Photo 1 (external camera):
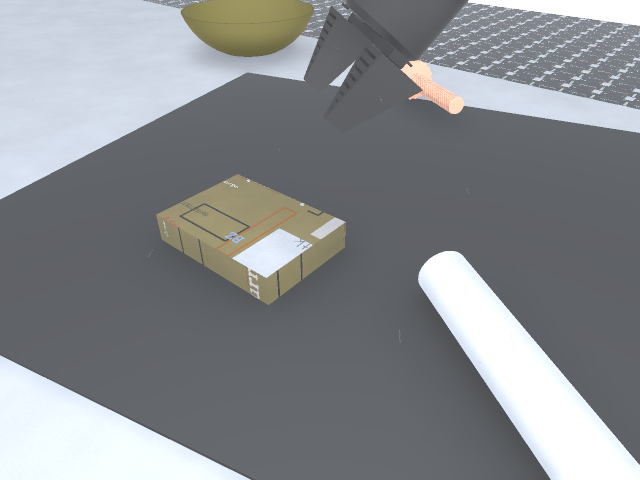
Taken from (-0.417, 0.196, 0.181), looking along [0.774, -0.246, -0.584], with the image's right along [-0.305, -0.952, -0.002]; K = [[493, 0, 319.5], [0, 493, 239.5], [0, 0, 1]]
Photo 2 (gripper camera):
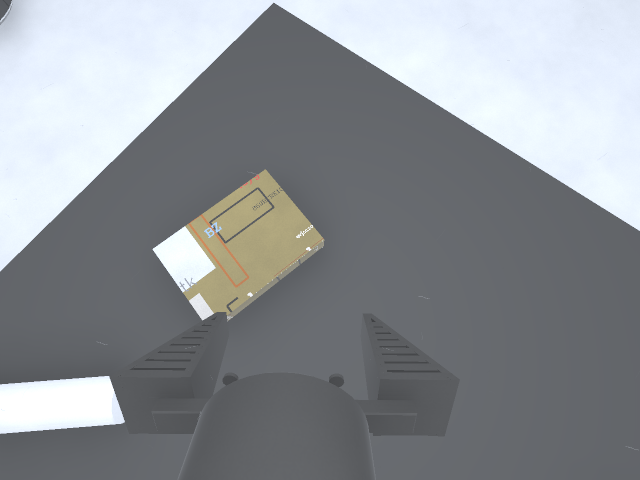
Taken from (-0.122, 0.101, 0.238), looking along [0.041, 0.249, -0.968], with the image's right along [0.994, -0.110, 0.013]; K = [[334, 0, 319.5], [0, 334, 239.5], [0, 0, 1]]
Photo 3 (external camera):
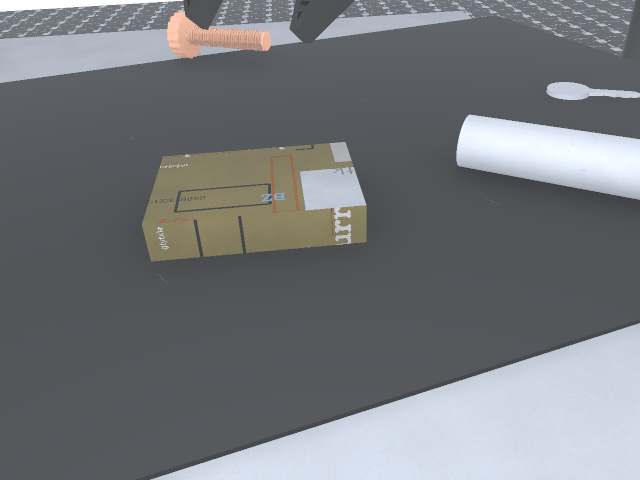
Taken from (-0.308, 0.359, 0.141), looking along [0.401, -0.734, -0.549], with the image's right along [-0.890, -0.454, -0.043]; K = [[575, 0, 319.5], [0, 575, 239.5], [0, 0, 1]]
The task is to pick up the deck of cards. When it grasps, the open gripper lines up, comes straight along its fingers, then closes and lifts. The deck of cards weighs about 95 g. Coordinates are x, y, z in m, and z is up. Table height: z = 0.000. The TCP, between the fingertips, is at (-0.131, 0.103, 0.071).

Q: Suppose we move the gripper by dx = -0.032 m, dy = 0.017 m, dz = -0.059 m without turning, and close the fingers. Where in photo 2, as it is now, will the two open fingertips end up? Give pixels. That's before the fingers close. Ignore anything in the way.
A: (201, 304) and (299, 305)

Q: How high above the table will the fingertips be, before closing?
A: 0.012 m

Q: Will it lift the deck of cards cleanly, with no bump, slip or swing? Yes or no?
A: No

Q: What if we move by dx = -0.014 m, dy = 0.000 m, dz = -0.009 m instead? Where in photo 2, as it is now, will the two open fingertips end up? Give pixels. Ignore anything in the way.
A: (203, 327) and (331, 328)

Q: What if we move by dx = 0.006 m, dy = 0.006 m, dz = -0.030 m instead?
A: (251, 312) and (363, 314)

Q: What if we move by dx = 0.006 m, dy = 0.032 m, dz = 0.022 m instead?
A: (226, 247) and (371, 249)

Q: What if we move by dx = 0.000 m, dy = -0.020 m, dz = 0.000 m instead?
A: (229, 368) and (367, 369)

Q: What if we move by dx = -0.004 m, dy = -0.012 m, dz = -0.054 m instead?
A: (244, 345) and (347, 346)

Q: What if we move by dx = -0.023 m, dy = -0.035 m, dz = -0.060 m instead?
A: (217, 384) and (320, 385)
